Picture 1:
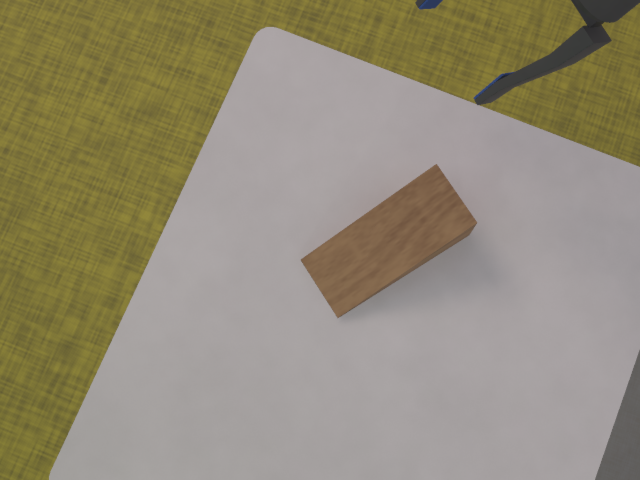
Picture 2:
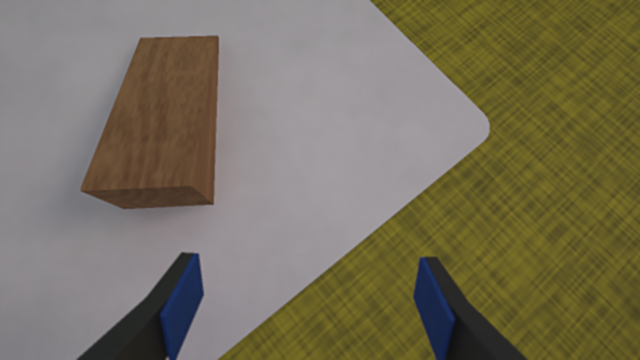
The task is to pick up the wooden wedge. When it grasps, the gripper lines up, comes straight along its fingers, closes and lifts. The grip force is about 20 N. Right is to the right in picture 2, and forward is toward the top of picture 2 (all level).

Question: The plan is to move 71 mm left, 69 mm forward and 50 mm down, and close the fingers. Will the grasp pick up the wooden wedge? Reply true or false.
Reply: true
